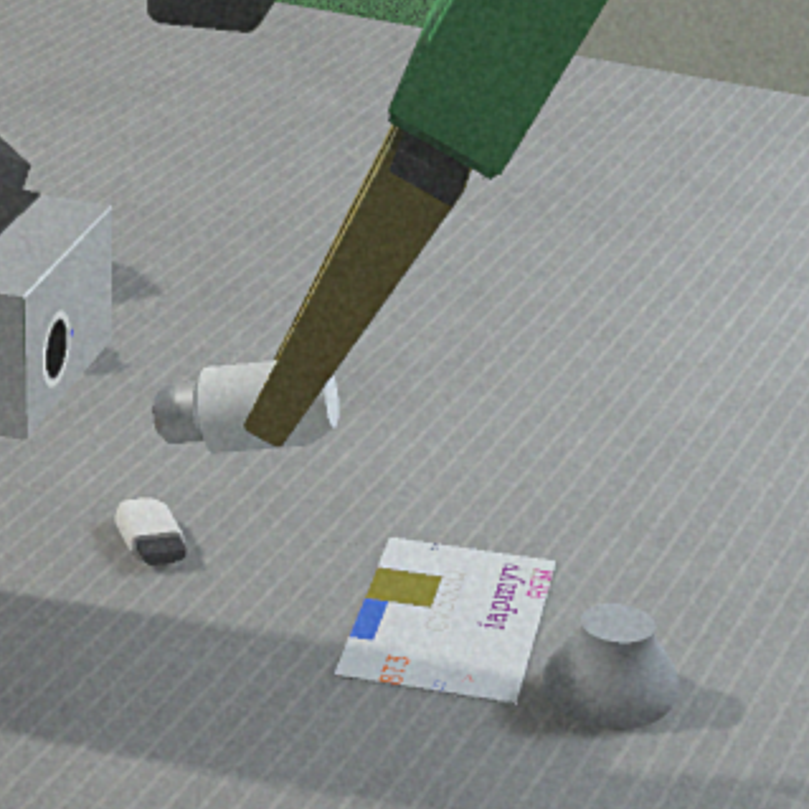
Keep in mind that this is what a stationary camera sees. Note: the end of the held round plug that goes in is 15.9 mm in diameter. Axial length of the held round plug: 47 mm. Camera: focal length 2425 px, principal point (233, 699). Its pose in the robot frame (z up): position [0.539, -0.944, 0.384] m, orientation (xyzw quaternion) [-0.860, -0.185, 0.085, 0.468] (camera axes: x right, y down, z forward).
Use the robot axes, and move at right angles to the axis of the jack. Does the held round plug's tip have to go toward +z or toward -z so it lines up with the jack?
+z

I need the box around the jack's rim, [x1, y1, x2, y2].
[45, 318, 67, 379]

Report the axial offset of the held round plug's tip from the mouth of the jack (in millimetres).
29.2 mm

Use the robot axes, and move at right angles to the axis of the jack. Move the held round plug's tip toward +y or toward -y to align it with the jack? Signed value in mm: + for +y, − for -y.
1.0

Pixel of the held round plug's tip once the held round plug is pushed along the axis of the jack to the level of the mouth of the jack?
(55, 398)

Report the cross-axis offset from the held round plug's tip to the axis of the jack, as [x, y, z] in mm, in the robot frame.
[-0.1, 1.0, 14.0]

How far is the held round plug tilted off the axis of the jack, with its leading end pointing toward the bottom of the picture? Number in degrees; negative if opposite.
14

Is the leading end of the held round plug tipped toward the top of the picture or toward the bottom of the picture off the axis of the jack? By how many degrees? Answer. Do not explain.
Down, 14 deg

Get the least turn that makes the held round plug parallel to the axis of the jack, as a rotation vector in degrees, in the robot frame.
[-1, 12, -6]

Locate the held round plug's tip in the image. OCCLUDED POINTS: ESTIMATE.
(158, 415)

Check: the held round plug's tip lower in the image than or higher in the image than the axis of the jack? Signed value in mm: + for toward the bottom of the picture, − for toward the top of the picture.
12.9

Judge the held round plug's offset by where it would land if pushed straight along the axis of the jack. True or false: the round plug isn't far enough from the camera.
False

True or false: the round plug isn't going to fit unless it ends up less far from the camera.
True

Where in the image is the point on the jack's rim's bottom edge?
(51, 379)

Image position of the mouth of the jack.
(56, 348)

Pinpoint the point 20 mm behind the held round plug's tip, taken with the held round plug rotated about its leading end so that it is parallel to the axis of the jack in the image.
(230, 427)

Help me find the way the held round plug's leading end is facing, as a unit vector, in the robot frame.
[-0.95, -0.21, -0.22]
